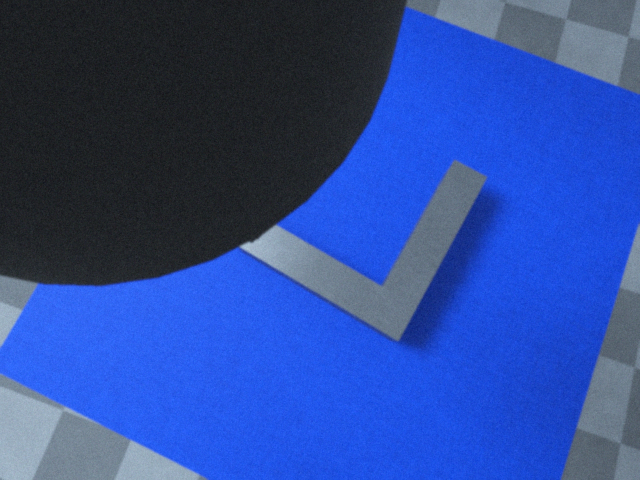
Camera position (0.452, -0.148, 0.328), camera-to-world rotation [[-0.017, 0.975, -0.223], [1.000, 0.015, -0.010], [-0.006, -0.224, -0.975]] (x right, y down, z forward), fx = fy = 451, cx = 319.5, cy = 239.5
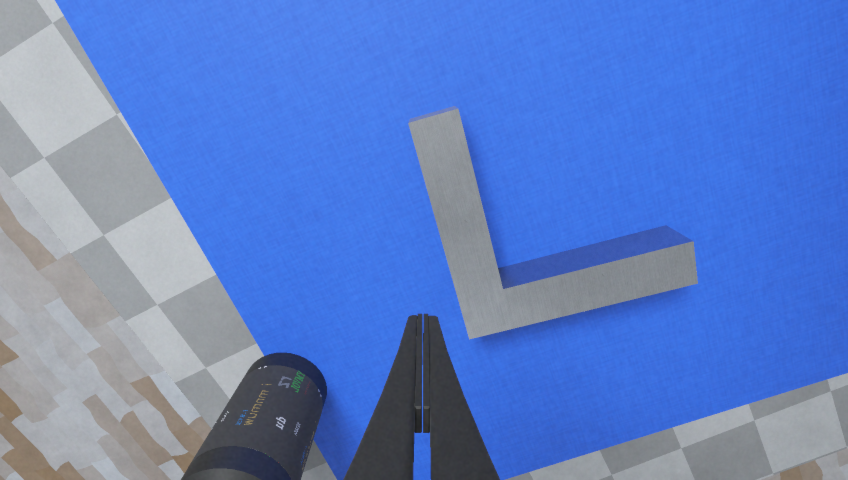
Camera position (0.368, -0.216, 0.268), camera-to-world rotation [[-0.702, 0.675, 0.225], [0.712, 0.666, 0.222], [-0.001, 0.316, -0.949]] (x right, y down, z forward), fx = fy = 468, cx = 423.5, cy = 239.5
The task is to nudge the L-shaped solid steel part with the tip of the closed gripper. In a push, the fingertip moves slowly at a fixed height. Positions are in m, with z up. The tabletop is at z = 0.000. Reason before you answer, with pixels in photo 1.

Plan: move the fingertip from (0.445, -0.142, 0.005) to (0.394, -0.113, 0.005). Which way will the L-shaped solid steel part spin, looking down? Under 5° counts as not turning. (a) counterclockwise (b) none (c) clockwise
Center of mass: (373, 258)
Path: (330, 333) to (371, 262)
The line of the push goes through the center of mass.
That leaves almost no lever to turn it.
Answer: b
